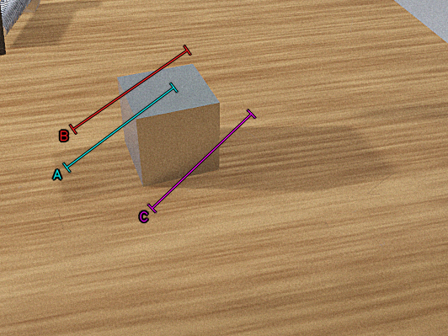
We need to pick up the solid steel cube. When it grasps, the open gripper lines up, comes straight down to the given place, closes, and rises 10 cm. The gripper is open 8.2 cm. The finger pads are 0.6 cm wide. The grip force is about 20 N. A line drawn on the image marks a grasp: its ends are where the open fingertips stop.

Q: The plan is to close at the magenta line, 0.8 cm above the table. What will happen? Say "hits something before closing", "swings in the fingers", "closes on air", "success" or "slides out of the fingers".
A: slides out of the fingers
